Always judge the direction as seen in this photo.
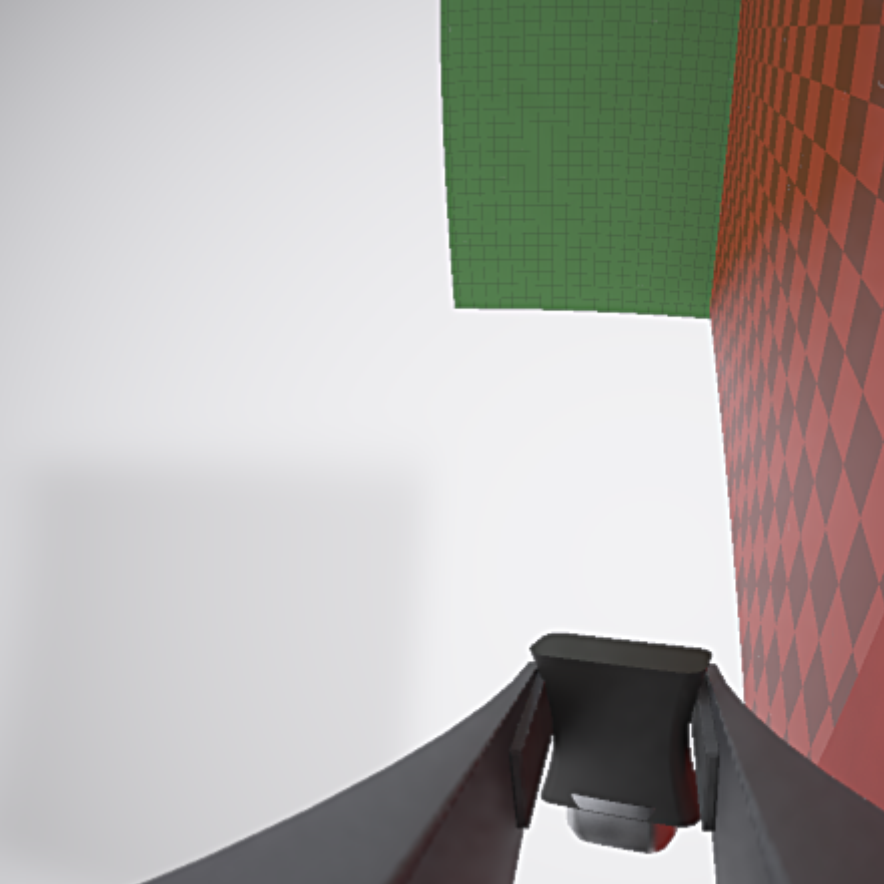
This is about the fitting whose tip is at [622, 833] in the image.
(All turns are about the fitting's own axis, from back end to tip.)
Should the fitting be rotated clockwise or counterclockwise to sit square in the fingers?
counterclockwise
